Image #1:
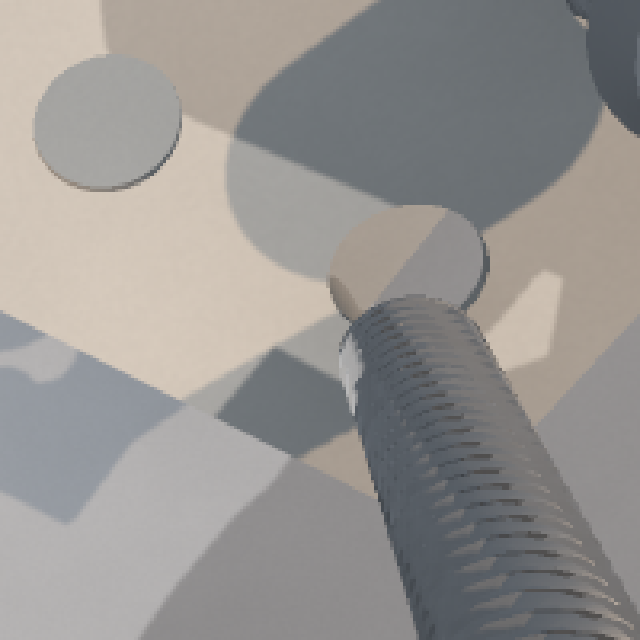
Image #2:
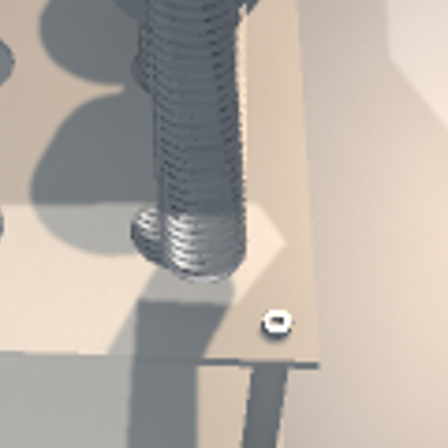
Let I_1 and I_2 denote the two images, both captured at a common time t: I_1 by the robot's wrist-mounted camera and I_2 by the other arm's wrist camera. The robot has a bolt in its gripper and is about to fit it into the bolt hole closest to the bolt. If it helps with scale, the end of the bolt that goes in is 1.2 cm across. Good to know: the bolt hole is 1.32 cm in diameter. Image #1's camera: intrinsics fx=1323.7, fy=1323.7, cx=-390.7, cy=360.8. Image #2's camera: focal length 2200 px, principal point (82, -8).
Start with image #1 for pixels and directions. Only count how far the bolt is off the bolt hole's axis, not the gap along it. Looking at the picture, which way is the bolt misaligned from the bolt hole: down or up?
Down

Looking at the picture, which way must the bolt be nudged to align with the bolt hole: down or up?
Up

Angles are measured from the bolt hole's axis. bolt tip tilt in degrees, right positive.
6

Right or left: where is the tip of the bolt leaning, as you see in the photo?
right
